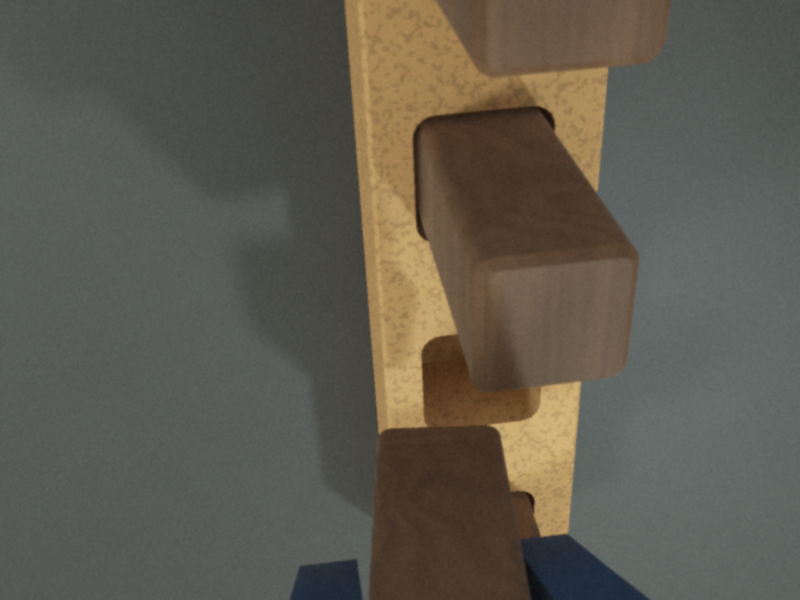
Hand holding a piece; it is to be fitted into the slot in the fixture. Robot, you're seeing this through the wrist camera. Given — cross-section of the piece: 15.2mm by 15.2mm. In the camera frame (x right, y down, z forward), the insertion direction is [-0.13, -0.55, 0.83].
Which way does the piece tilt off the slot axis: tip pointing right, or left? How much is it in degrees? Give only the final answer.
Right, 5 deg
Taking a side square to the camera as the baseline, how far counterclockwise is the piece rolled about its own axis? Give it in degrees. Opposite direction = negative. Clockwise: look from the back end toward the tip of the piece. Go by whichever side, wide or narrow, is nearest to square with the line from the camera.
-2
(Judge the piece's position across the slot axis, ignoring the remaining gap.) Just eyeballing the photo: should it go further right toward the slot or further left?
It should go further right.
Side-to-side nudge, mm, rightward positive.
9 mm
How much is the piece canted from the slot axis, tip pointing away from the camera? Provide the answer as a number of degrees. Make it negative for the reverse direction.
+12
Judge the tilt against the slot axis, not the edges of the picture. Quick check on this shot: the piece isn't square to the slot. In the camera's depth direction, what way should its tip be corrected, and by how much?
Toward the camera, 12°
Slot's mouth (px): (482, 380)
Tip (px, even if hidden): (439, 474)
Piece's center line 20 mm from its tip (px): (446, 584)
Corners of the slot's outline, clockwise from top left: (420, 338), (544, 323), (539, 418), (424, 433)
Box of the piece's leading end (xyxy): [384, 427, 493, 520]
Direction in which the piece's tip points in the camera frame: [0.01, -0.40, 0.92]
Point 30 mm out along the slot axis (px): (538, 546)
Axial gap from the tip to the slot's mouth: 16 mm
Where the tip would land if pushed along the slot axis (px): (420, 395)
